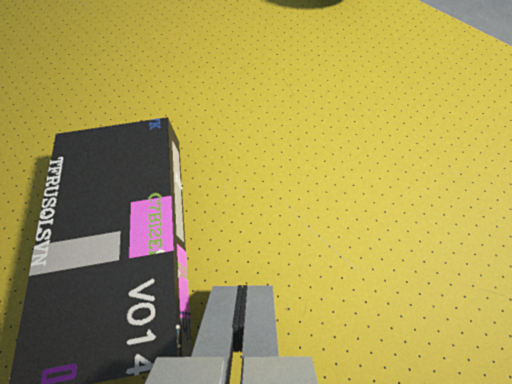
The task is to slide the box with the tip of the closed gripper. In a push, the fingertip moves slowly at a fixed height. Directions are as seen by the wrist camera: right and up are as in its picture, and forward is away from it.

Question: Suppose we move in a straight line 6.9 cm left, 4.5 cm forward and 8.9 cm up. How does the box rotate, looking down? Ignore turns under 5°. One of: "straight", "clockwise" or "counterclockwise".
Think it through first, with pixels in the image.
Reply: The push goes from (243, 295) to (146, 142).
In the image, it goes mostly up.
The center of mass is at (116, 234). Projected to the push's height, it's at (123, 238).
The push's line passes right of the center of mass.
Pushing up, right of the center of mass, turns it counterclockwise.
Answer: counterclockwise

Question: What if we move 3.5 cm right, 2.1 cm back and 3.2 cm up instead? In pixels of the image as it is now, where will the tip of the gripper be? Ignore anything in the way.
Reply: (318, 243)

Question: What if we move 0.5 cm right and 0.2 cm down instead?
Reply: (252, 299)

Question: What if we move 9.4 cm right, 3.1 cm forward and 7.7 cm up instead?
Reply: (391, 156)

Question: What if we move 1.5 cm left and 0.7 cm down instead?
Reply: (214, 308)

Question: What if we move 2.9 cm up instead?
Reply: (243, 240)
